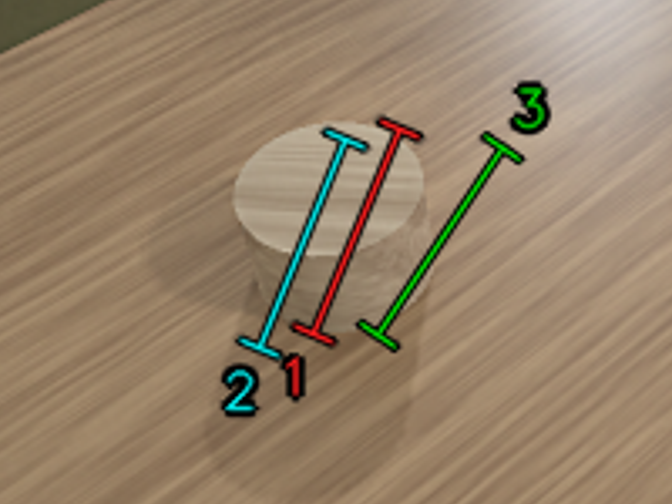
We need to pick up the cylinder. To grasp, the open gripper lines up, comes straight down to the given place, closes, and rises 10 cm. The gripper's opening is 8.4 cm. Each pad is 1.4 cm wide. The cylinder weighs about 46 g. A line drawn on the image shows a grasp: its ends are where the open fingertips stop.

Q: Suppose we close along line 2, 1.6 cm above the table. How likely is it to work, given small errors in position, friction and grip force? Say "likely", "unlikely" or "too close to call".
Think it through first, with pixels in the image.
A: Open fingertips: (259, 348) and (345, 139)
Way in: clear.
The fingers overlap it by 1.7 cm from their tips.
Width at the pads: 5.3 cm
Once gripped, the pads press on it about 5° from head-on.
Weight: about 46 g
Center of mass: (337, 226), 0.8 cm horizontally from the middle of where it's gripped
The pads can hold that.
Answer: likely
